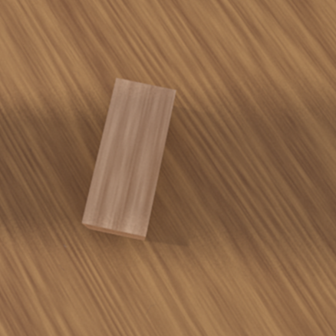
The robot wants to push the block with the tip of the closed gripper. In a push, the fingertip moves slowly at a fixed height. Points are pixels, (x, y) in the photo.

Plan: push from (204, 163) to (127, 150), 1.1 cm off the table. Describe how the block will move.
It slides, and turns counterclockwise by about 25° (seen from above).
